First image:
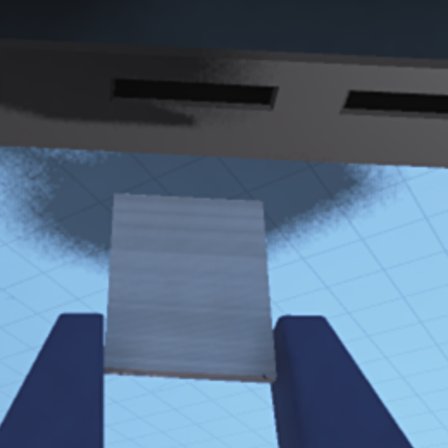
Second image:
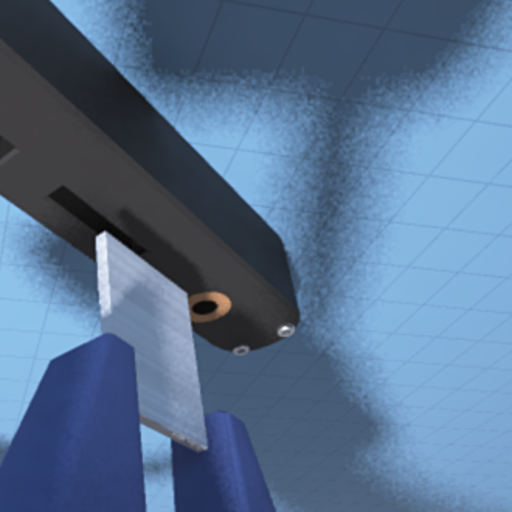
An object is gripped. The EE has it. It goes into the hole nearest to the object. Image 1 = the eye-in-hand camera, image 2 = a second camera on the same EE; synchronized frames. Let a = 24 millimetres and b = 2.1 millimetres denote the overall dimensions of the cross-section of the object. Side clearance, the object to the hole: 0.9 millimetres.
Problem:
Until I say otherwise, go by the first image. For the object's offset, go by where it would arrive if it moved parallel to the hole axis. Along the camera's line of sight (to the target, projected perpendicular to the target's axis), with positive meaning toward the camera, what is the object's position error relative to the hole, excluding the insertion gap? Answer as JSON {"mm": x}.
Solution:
{"mm": -9.2}
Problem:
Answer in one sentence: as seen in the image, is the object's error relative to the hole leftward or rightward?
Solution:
Its error is leftward.
